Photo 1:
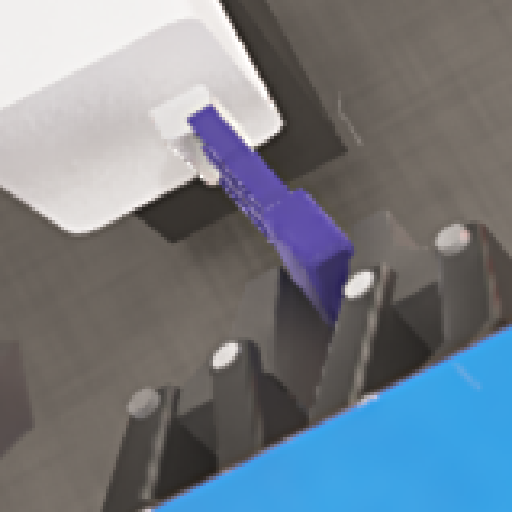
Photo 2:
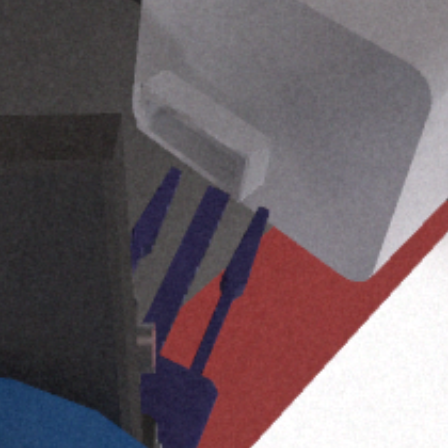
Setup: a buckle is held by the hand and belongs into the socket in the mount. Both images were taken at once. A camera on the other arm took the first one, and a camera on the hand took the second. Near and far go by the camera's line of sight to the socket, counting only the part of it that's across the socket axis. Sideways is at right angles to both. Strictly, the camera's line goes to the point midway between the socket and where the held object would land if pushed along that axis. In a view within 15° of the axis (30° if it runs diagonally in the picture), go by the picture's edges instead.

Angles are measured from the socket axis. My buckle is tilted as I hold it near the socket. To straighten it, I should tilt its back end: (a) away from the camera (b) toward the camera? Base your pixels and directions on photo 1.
a
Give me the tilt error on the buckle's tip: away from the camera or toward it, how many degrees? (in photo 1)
Away from the camera, 21°
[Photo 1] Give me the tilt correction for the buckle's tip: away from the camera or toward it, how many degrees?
Toward the camera, 21°
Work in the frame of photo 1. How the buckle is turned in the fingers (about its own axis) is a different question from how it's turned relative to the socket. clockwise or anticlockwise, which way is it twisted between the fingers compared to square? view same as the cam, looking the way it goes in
clockwise
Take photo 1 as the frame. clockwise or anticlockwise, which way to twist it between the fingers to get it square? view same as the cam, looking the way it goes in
anticlockwise
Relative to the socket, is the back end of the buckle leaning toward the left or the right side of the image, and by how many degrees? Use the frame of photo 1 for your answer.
Toward the right side, 10 degrees
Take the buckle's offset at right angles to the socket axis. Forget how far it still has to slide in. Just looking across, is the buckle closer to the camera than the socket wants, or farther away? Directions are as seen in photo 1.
closer
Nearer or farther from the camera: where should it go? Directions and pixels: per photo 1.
farther
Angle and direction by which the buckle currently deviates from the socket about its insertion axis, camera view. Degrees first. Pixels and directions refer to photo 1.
9° clockwise
